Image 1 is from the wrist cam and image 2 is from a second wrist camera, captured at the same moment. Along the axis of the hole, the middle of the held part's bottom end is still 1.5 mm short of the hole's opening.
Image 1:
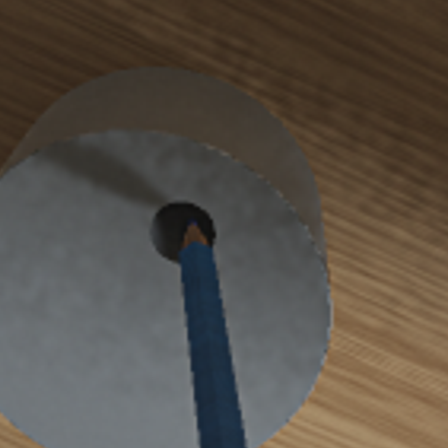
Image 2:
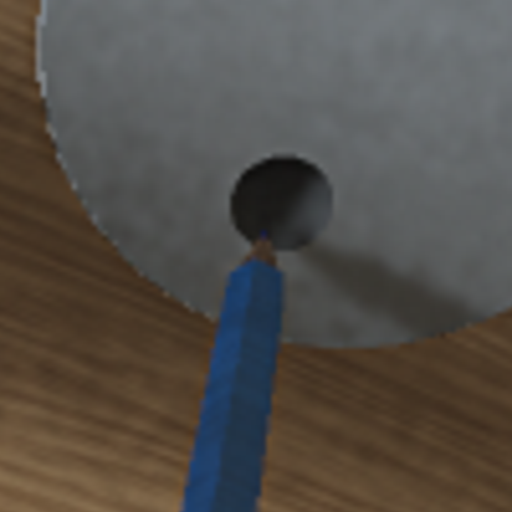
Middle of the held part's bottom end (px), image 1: (191, 219)
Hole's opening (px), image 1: (182, 233)
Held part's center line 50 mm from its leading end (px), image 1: (209, 348)
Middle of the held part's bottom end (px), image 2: (265, 233)
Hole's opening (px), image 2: (281, 204)
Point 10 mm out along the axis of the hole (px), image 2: (287, 237)
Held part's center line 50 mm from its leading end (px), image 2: (236, 411)
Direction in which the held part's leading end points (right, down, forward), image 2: [0.14, -0.46, 0.88]
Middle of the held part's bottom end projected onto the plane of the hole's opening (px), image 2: (264, 229)
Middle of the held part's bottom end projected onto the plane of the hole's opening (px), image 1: (192, 217)

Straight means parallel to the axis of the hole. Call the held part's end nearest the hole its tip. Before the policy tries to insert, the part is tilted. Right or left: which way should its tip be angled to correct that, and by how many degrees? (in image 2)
Left, 6.4 degrees

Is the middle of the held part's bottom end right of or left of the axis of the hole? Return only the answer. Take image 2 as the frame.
Left

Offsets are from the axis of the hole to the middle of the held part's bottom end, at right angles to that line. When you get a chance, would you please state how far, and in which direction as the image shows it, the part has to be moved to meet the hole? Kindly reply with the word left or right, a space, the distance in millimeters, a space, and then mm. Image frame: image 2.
right 3 mm

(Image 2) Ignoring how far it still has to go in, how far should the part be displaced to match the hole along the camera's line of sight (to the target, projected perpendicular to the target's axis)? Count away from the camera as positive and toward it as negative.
-3 mm

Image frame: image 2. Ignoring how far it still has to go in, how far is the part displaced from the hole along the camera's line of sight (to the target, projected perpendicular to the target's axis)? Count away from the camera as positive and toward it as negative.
+3 mm

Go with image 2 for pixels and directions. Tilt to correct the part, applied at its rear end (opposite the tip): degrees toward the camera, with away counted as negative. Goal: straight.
-4.7°
